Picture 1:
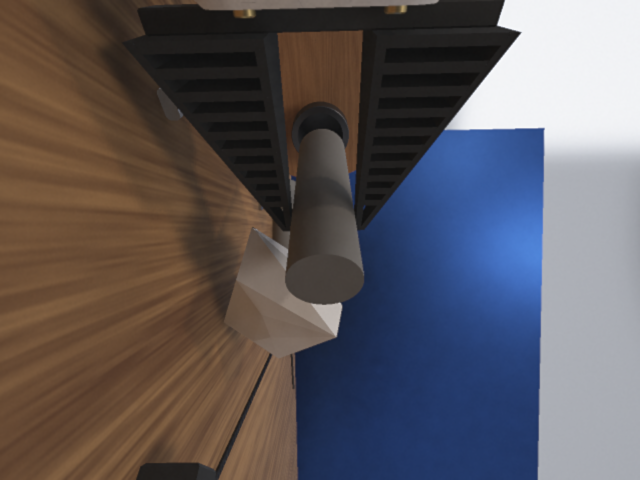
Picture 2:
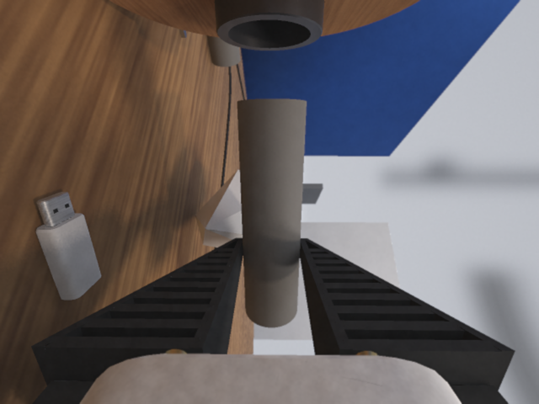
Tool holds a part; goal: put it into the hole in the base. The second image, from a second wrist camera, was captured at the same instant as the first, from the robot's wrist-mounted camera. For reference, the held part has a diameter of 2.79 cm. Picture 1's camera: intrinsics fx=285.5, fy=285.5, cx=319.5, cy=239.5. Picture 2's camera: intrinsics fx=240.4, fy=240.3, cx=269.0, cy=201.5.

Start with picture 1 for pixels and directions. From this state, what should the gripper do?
It's lined up and straight, so push it straight in.
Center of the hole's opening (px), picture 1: (320, 136)
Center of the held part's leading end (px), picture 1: (321, 151)
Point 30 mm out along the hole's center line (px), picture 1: (320, 157)
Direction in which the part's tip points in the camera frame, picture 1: [0.00, -0.68, 0.74]
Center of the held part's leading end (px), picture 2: (271, 101)
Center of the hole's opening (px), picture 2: (269, 36)
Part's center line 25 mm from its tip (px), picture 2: (271, 163)
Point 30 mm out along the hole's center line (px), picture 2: (269, 120)
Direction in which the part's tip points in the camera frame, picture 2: [0.00, -0.95, -0.32]
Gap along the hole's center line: 22.9 mm
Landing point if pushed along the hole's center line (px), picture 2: (271, 36)
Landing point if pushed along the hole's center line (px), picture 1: (321, 136)
